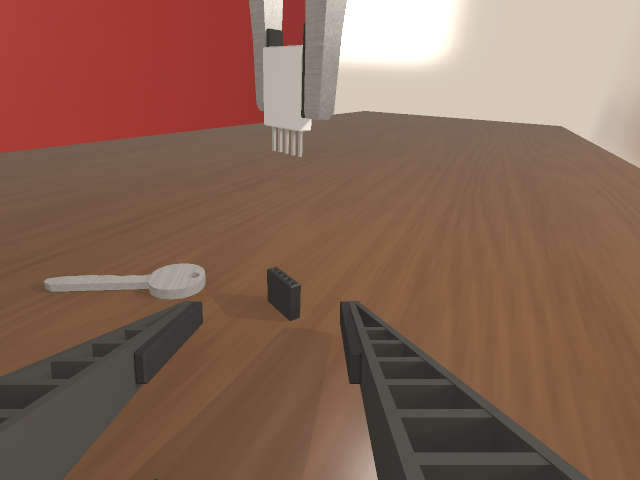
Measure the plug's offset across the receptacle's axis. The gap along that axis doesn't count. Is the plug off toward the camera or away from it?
toward
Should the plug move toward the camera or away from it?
away
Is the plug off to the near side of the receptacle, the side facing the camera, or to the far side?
near
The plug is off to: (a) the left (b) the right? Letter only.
b
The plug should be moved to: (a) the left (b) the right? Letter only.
a
